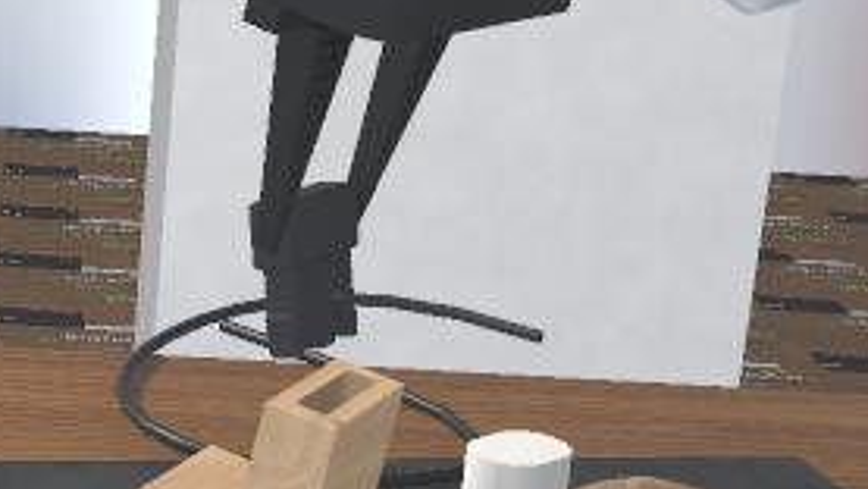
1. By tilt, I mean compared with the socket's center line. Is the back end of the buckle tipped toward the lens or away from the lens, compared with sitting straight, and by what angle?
Away from the lens, 9°
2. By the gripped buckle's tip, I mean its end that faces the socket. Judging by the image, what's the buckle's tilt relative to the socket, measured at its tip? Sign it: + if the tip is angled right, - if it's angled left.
19°
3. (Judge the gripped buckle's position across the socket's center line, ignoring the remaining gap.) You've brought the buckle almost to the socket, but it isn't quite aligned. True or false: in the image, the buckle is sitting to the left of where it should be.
True
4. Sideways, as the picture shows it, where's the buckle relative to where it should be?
Too far left
